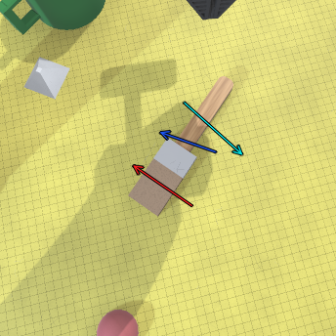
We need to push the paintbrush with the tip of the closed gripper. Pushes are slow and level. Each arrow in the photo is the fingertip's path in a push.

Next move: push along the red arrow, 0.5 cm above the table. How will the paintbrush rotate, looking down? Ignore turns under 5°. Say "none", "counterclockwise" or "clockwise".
clockwise
